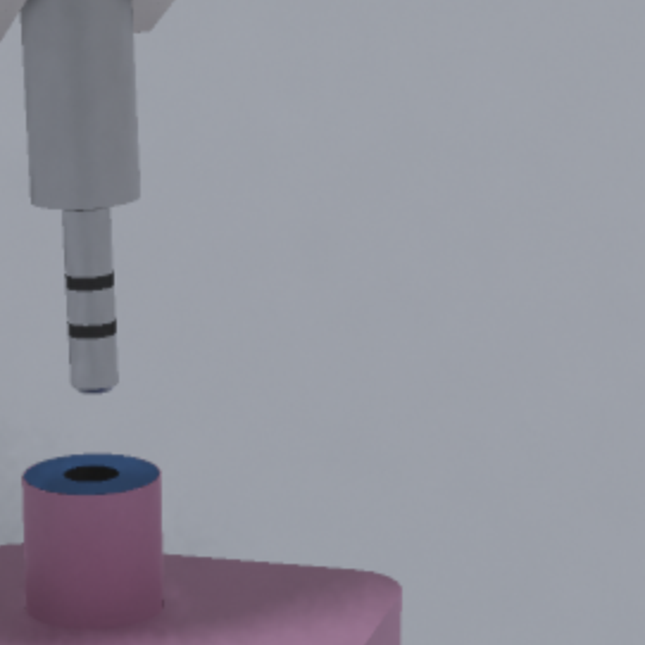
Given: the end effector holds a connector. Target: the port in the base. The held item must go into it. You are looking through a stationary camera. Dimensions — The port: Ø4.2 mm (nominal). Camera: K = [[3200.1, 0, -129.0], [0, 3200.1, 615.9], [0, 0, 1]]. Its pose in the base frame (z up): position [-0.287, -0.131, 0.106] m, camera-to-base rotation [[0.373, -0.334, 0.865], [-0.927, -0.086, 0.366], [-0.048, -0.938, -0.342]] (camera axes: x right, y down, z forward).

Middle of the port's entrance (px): (91, 474)
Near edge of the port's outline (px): (91, 482)
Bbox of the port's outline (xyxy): [63, 465, 119, 482]
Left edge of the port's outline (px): (63, 475)
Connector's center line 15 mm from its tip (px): (85, 185)
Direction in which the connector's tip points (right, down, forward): [0.07, 0.95, 0.30]
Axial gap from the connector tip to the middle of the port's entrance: 7.2 mm
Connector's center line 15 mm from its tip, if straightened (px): (90, 186)
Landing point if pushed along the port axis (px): (97, 484)
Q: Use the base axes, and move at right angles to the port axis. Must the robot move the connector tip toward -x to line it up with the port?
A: No
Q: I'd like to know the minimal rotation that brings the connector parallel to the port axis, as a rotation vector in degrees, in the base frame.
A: [2, -2, 0]
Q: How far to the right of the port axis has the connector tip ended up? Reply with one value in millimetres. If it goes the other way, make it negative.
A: 0.4
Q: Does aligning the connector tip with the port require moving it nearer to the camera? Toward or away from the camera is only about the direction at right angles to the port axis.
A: No
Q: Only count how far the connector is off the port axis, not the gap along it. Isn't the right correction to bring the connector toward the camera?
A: No
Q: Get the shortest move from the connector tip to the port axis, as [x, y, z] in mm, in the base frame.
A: [2.1, 1.2, 0.0]
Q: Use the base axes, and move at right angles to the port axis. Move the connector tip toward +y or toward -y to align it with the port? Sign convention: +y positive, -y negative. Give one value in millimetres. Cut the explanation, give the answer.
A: 1.2
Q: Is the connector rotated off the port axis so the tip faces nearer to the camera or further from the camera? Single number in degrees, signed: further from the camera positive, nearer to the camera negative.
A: -2.3
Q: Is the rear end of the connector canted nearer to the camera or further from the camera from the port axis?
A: Further
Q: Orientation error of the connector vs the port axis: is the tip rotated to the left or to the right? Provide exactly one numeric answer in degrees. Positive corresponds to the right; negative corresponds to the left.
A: 1.4
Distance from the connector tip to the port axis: 2.4 mm
